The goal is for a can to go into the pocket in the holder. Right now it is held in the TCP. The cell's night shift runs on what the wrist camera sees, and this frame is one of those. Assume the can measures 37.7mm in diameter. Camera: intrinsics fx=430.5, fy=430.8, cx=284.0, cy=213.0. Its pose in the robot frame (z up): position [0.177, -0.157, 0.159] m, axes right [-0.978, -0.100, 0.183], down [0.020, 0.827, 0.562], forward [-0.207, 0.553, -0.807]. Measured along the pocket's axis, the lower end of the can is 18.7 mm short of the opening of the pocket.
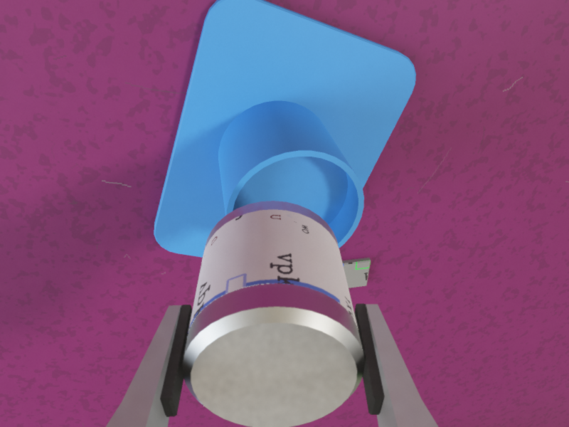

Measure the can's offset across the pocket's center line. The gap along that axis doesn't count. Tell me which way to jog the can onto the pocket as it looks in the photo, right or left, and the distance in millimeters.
Right, 10.7 millimeters
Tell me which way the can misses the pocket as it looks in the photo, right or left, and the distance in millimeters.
Left, 10.7 millimeters
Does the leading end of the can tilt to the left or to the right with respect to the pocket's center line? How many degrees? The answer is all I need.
Right, 7.7 deg
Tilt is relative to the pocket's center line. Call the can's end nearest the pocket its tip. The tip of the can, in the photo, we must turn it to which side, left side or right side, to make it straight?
left
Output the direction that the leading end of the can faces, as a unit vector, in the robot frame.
[-0.15, 0.02, -0.99]
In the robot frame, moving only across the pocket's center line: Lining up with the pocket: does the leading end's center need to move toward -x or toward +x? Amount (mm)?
-x, 11.2 mm
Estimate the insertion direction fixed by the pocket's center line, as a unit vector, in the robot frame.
[0.00, 0.00, -1.00]
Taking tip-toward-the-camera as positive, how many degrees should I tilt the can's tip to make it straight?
4.0 degrees
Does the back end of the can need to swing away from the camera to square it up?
Yes
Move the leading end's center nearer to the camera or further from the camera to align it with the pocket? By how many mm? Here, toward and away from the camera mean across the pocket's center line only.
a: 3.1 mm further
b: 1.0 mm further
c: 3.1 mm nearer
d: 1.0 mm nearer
a
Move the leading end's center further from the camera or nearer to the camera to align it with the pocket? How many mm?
Further, 3.1 mm
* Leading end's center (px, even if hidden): x=271, y=253
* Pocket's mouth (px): x=296, y=214
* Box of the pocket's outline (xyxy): [232, 156, 358, 263]
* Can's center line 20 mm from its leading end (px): x=272, y=304
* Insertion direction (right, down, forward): [-0.18, -0.56, 0.81]
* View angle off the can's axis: 38.1 deg
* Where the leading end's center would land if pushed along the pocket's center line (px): x=262, y=216
